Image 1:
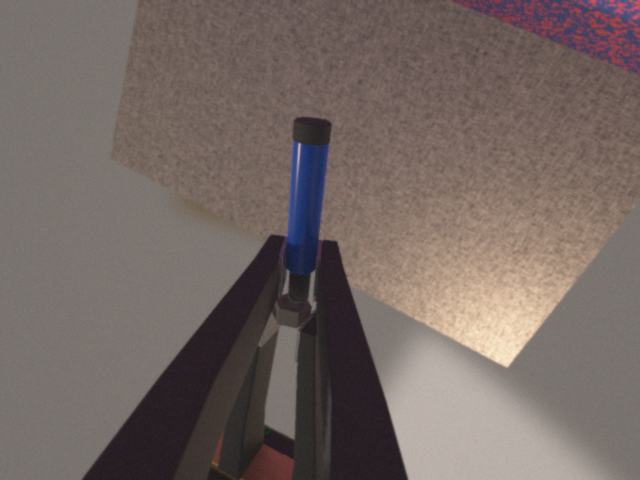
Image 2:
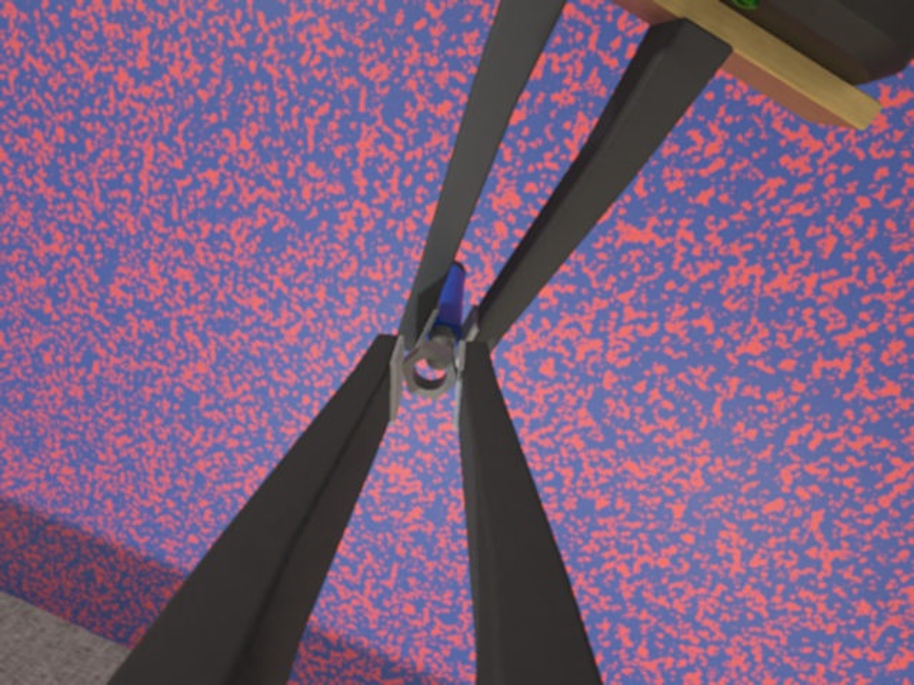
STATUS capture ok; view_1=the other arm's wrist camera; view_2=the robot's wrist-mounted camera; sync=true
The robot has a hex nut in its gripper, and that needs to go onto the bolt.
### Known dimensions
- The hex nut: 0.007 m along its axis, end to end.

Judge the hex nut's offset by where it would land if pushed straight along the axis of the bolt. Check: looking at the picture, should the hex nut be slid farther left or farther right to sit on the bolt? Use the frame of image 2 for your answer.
Farther right

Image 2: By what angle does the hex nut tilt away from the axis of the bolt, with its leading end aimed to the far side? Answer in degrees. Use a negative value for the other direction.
9
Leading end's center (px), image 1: x=293, y=301
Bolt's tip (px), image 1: x=298, y=297
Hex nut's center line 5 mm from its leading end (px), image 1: x=291, y=313
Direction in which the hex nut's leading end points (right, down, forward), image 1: [0.16, -0.93, -0.34]
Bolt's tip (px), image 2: x=439, y=359
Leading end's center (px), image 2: x=431, y=364
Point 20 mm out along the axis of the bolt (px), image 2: x=433, y=402
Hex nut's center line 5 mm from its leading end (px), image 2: x=429, y=371
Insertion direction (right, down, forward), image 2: [0.04, -0.49, 0.87]
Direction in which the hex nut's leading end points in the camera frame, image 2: [0.03, -0.35, 0.94]
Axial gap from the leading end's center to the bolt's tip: 2.9 mm
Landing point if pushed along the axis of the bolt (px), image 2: x=432, y=358
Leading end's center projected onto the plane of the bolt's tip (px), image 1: x=293, y=295
